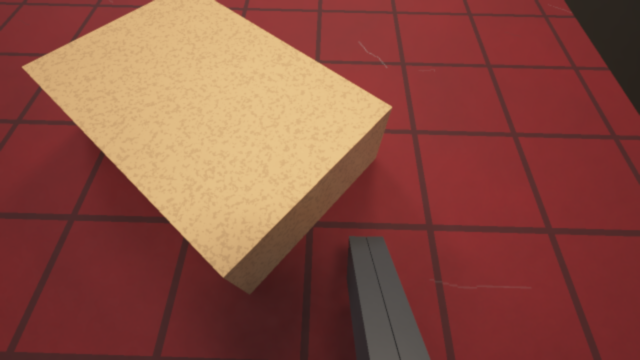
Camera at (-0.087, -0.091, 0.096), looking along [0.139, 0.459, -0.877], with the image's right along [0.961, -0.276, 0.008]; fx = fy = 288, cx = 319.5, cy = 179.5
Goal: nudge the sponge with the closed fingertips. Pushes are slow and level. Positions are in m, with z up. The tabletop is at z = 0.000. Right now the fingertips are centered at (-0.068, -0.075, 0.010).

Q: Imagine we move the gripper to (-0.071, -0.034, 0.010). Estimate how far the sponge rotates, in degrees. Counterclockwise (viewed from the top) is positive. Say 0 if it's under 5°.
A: 13

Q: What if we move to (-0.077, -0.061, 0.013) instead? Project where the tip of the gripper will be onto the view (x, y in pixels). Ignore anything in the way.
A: (324, 219)
